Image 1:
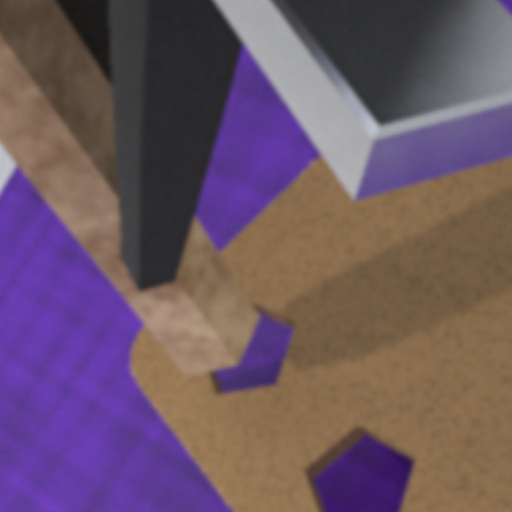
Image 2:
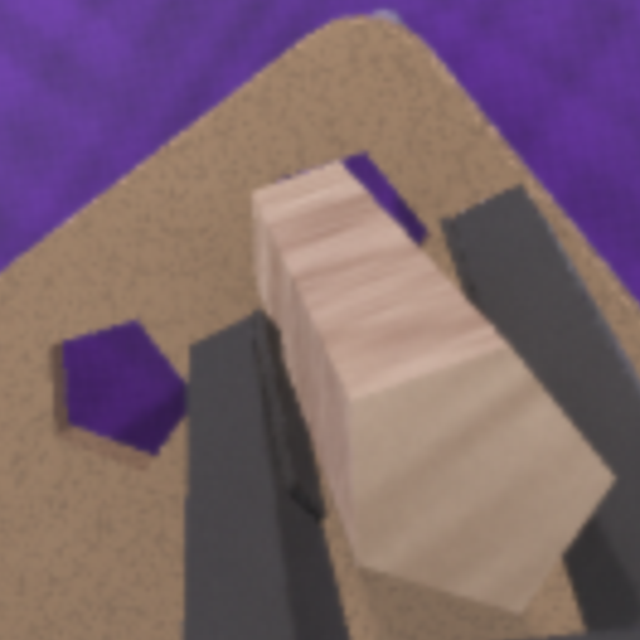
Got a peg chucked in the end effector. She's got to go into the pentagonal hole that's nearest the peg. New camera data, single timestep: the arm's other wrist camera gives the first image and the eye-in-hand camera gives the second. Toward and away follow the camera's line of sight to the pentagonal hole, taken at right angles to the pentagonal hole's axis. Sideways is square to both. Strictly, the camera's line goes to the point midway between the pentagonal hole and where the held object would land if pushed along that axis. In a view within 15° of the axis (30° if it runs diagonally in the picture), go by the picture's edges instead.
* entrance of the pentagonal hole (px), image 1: (245, 348)
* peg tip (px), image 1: (216, 338)
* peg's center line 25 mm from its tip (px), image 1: (145, 240)
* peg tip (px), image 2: (317, 235)
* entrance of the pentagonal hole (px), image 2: (341, 233)
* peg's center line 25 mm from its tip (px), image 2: (348, 284)
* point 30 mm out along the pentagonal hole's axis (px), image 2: (304, 307)
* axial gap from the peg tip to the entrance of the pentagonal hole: 9 mm
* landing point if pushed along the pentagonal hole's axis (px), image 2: (327, 216)
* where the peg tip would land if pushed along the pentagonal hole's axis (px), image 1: (236, 358)

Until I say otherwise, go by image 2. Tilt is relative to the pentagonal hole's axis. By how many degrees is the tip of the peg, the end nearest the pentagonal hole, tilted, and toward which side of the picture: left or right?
11° to the left

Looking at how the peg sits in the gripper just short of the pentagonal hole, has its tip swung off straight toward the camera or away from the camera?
Its tip has swung 9° away from the camera.

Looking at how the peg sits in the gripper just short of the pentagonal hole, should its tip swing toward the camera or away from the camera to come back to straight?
Its tip should swing 9° toward the camera.

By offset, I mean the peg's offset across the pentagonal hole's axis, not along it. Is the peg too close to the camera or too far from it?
Too close

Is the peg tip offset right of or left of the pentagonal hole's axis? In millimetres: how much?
2 mm left

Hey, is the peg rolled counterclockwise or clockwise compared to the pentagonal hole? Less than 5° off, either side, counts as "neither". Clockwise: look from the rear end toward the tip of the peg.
neither

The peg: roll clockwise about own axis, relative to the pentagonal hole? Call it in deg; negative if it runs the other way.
0
